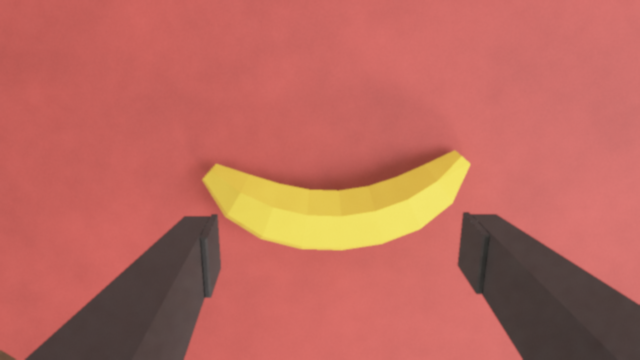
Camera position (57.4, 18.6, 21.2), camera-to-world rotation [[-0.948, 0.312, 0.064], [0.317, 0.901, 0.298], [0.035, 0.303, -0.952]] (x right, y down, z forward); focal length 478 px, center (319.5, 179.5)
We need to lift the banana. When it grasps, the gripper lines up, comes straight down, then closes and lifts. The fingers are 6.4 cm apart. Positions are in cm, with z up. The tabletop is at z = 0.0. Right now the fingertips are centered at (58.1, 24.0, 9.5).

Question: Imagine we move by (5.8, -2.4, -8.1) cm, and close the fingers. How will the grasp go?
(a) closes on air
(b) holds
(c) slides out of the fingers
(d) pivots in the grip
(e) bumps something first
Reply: a

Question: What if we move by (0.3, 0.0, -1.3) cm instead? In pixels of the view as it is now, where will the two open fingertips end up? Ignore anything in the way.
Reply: (218, 225) and (437, 223)

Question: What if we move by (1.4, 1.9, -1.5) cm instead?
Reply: (209, 286) and (415, 283)

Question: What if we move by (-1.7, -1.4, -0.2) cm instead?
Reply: (261, 171) and (506, 170)

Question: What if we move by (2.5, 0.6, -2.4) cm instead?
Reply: (165, 249) and (365, 247)
